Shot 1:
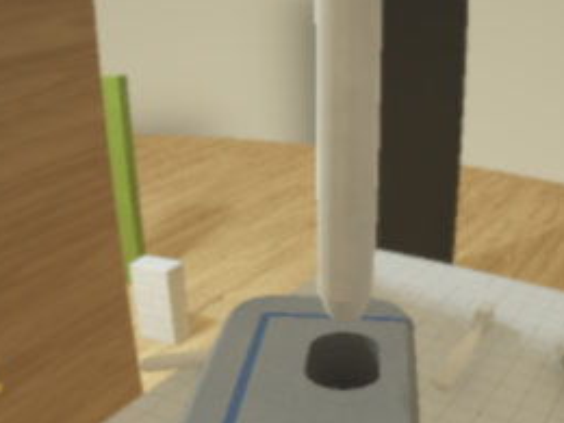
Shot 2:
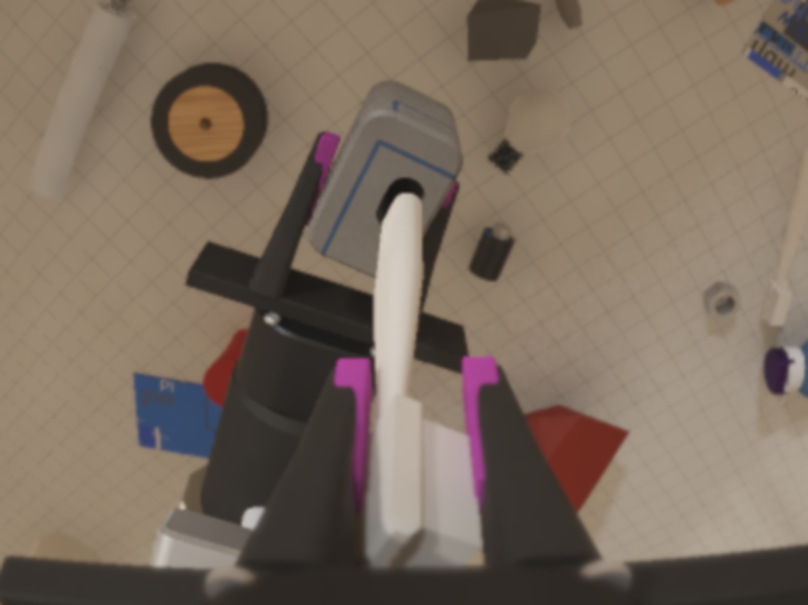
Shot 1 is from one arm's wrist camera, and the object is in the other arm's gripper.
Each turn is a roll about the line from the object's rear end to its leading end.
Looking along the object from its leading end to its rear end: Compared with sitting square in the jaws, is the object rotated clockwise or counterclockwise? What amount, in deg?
Counterclockwise, 28 deg
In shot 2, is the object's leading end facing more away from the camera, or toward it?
Away
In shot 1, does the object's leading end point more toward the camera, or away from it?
Away
